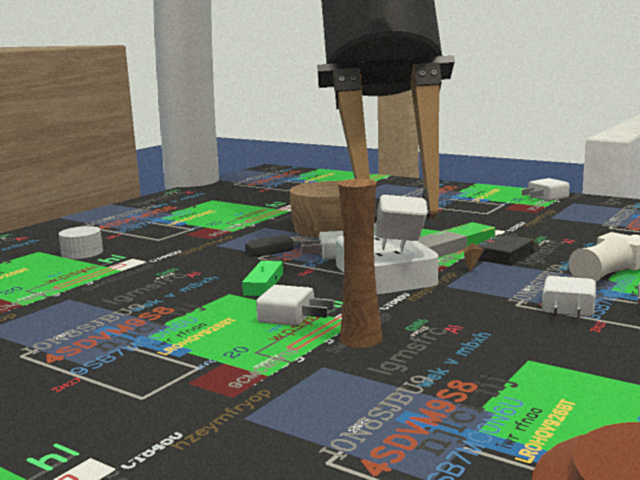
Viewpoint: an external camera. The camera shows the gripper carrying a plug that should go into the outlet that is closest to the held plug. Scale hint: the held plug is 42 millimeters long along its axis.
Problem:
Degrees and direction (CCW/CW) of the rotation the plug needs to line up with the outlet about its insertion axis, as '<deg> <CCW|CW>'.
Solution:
16.5 CCW
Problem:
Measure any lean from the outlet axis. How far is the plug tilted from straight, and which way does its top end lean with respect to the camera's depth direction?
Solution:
31.0 degrees, top end toward the camera
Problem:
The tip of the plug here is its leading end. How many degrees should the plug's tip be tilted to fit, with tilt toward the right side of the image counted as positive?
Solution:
11.0°
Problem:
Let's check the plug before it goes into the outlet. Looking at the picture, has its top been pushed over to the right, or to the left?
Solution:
Right
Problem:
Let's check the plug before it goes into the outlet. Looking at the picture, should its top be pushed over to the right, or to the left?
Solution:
Left
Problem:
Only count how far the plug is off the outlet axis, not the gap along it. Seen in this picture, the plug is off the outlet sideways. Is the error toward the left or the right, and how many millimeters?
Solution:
Toward the right, 2.7 mm
